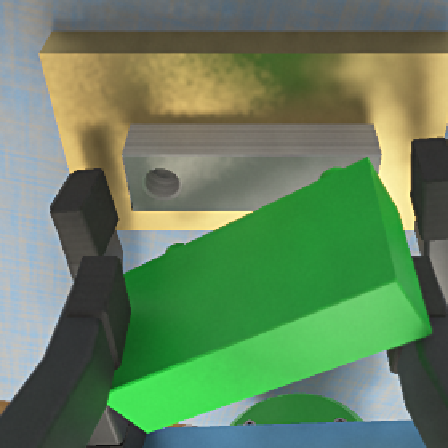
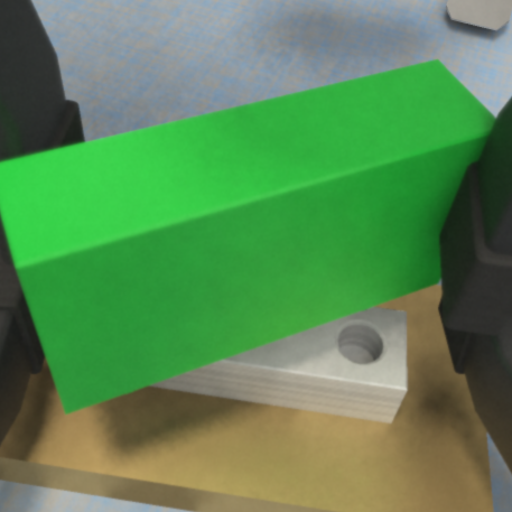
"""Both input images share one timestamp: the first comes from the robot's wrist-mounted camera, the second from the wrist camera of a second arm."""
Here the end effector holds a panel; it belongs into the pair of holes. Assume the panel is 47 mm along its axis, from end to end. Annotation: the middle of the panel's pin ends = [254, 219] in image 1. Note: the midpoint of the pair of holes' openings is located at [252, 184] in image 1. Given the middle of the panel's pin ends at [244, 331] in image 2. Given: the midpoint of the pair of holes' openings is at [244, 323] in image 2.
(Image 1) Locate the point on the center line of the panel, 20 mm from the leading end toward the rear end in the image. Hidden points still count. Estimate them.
[254, 273]
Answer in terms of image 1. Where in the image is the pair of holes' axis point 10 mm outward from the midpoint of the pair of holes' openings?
[251, 208]
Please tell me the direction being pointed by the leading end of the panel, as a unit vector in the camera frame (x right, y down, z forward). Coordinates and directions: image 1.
[0.00, -0.69, 0.73]
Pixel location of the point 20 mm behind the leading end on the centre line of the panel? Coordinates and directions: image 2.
[250, 267]
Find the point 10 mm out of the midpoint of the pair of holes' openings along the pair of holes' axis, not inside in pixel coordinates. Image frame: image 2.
[247, 295]
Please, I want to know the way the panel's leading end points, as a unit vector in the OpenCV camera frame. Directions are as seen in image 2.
[-0.05, 0.64, 0.76]
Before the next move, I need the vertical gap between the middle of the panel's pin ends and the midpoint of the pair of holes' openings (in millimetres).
6.7
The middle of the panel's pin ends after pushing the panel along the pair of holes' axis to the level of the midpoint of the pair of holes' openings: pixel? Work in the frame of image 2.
[243, 350]
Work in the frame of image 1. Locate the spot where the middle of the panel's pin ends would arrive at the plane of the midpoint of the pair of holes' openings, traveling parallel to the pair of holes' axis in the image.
[254, 203]
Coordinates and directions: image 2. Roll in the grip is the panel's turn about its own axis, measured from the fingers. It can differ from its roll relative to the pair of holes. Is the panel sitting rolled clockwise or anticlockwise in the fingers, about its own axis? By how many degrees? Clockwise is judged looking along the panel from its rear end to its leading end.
32° anticlockwise
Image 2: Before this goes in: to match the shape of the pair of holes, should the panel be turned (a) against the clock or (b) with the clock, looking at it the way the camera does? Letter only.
b
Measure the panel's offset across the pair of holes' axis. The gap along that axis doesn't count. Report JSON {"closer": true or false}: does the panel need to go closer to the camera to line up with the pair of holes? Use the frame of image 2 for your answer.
{"closer": false}
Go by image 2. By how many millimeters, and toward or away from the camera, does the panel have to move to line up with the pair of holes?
6.1 mm away from the camera.
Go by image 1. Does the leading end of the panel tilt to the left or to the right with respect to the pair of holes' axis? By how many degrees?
0°
